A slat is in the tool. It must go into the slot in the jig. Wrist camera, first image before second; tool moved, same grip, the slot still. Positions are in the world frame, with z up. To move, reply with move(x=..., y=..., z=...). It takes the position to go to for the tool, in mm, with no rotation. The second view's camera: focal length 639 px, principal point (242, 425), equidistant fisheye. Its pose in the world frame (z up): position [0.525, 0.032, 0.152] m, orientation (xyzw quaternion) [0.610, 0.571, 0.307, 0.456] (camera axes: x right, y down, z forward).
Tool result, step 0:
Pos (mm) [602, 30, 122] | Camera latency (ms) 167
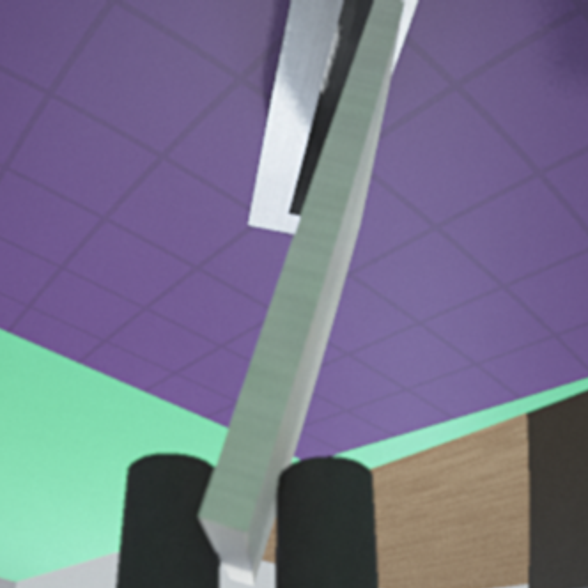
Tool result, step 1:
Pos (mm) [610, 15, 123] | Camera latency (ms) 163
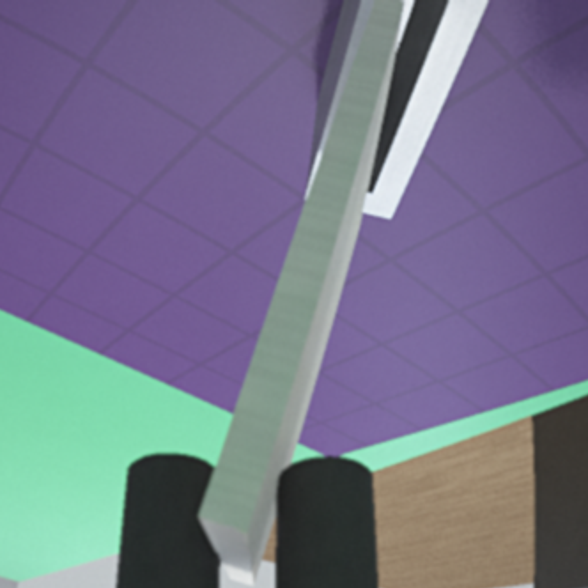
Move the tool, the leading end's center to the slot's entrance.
move(x=607, y=21, z=113)
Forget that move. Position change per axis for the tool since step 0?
[8, -15, 1]
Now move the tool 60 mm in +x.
move(x=670, y=15, z=123)
